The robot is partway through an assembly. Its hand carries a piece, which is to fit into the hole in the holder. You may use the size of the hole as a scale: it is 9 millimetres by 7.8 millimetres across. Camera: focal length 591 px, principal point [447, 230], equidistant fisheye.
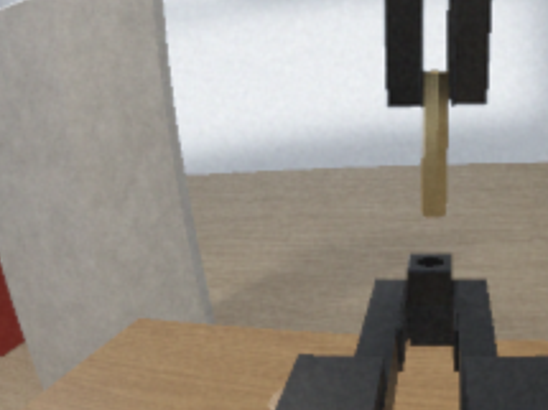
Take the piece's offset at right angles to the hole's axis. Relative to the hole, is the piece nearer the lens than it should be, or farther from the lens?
Farther
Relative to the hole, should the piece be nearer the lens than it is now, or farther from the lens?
Nearer
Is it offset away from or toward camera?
Away
